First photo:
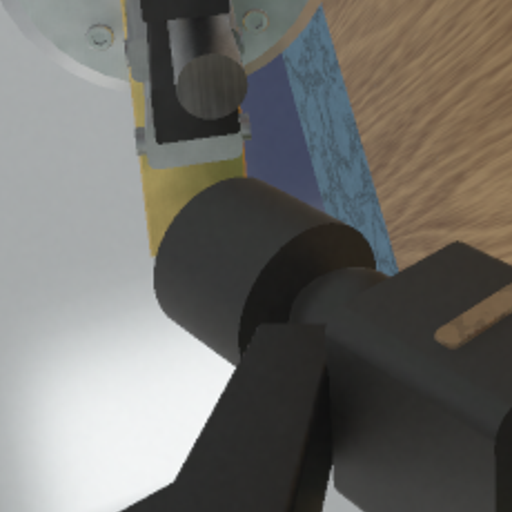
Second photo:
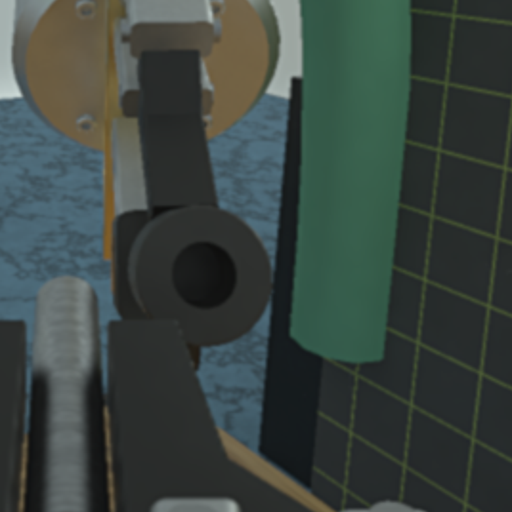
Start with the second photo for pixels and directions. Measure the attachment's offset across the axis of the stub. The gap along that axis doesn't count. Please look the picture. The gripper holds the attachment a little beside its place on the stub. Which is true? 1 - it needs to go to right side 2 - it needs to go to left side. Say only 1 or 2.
2

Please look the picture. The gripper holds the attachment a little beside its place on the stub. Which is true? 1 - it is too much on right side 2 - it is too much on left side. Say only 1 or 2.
1

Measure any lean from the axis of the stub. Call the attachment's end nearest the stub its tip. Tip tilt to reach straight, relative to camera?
29° away from the camera.

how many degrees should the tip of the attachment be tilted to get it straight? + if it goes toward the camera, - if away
-29°
